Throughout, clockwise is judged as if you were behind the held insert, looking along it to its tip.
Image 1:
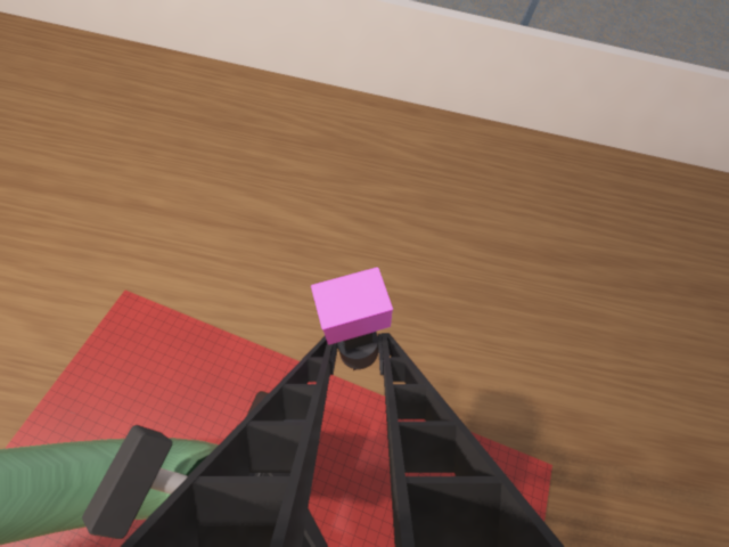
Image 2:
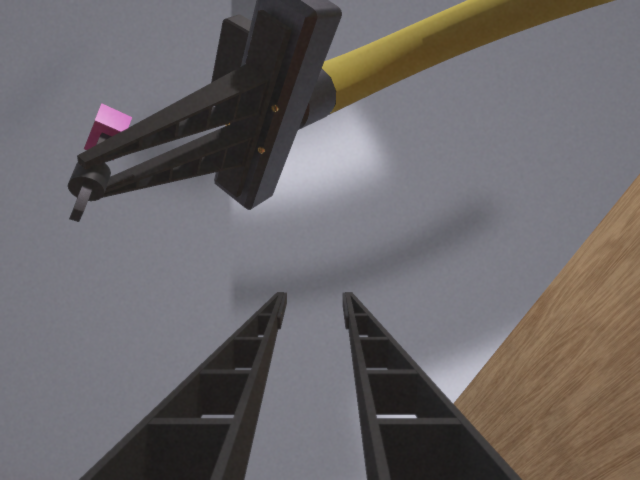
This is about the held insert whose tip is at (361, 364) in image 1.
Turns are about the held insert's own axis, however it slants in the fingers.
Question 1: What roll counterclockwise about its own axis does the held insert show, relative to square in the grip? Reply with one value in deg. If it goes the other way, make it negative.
16.3
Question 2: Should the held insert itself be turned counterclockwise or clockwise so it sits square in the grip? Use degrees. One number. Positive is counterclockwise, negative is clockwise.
-16.3
